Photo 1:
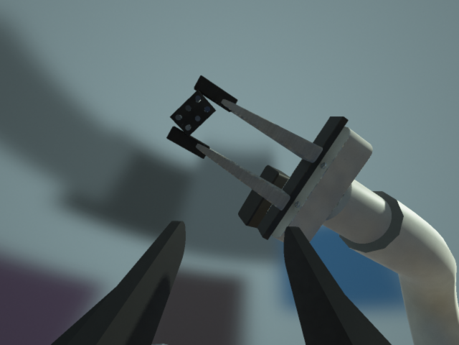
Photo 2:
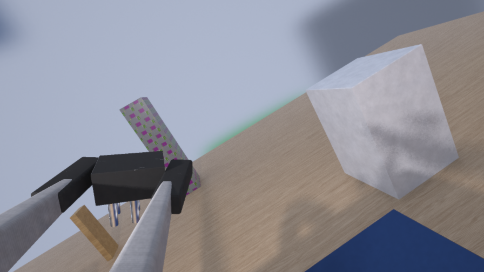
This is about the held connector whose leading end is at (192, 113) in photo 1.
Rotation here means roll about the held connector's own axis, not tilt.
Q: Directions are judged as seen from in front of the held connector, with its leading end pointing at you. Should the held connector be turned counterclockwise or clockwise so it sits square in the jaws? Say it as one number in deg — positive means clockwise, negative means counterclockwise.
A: -17
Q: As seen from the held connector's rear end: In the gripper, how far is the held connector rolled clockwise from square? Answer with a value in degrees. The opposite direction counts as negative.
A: -17
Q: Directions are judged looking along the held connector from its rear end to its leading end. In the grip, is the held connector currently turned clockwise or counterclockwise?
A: Counterclockwise
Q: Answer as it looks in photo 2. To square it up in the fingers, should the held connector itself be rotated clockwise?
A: Yes
